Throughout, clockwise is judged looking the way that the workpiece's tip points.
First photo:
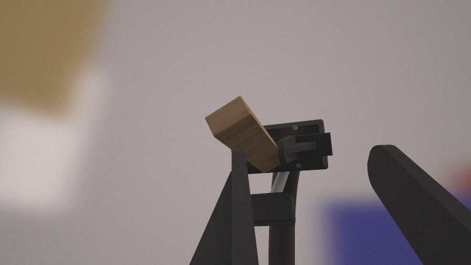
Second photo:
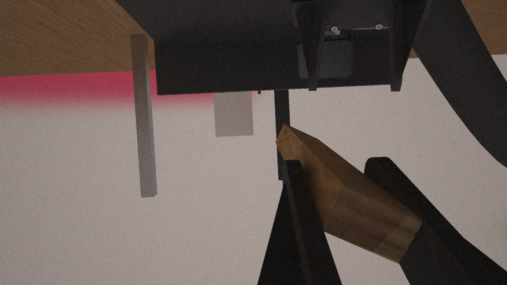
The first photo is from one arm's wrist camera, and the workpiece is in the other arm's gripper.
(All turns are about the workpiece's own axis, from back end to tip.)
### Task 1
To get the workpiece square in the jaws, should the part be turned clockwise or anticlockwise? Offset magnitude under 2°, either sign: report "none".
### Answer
anticlockwise
